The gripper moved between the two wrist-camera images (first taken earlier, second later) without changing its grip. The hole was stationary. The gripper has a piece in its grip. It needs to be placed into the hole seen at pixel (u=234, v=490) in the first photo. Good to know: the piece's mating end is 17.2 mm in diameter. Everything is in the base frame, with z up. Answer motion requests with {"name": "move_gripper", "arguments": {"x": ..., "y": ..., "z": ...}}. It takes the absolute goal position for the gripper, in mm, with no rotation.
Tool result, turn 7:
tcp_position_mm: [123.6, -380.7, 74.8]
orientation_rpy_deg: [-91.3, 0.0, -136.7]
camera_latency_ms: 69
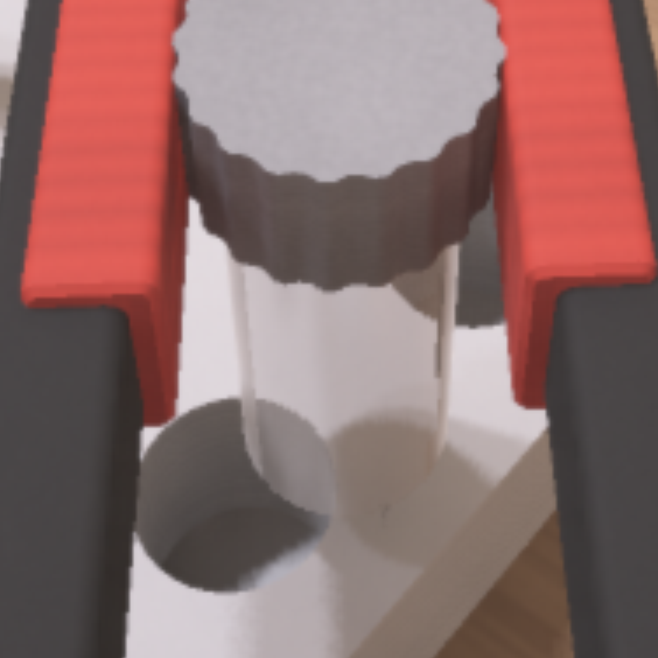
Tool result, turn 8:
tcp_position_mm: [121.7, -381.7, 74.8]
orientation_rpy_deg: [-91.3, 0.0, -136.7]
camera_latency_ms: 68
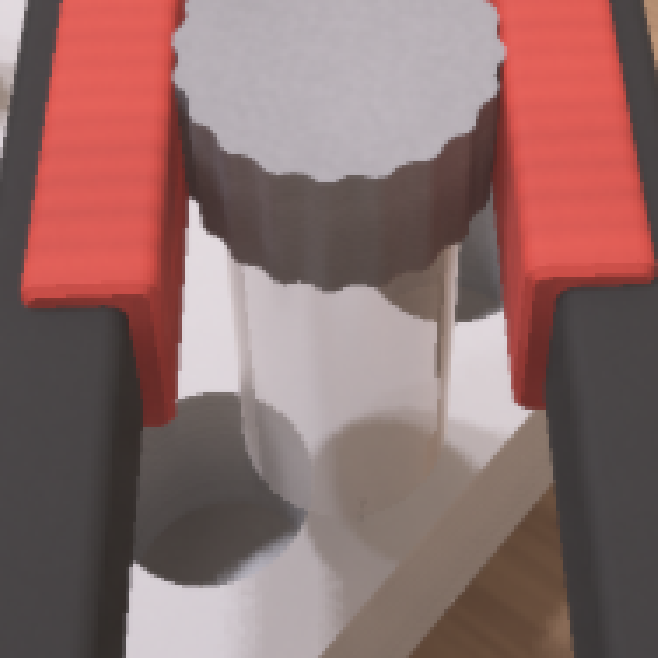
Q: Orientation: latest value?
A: [-91.3, 0.0, -136.7]
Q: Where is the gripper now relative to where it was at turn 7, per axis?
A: [-1.9, -1.0, 0.0]
